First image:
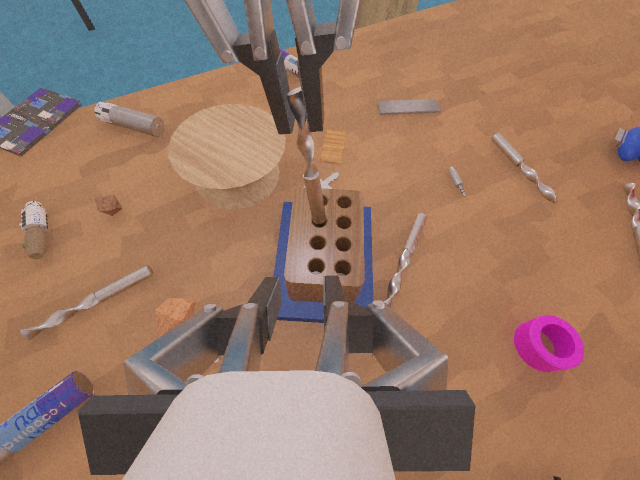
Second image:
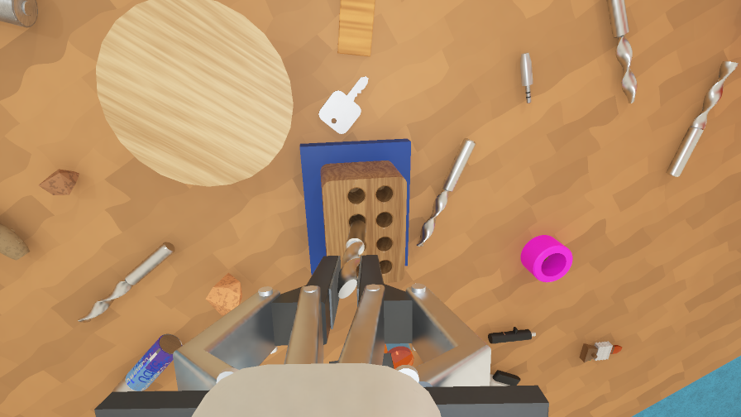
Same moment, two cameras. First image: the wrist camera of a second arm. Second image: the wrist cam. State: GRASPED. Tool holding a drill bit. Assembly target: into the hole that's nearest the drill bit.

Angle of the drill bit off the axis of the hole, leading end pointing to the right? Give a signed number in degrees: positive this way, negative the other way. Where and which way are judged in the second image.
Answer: 7
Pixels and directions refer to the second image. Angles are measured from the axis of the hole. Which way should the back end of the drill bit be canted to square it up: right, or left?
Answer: It should be canted right.
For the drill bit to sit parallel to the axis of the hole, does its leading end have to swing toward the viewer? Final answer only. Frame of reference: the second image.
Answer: yes
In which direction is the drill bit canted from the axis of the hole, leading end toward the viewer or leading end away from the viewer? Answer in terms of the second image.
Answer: away
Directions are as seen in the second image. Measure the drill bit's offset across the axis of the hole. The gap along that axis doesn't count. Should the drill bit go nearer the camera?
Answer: Yes
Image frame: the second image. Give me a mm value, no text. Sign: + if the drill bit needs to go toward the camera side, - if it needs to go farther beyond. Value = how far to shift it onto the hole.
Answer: 1.7
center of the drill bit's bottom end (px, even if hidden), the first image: (319, 219)
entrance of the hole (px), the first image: (319, 220)
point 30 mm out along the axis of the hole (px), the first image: (320, 197)
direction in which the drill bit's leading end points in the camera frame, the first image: [0.13, 0.64, 0.75]
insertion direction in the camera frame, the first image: [-0.02, 0.48, 0.87]
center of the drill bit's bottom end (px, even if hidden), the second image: (358, 227)
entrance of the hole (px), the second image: (357, 222)
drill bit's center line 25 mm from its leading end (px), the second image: (356, 238)
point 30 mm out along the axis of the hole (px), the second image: (363, 243)
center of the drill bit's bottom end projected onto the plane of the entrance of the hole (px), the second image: (357, 224)
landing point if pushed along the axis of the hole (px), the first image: (319, 222)
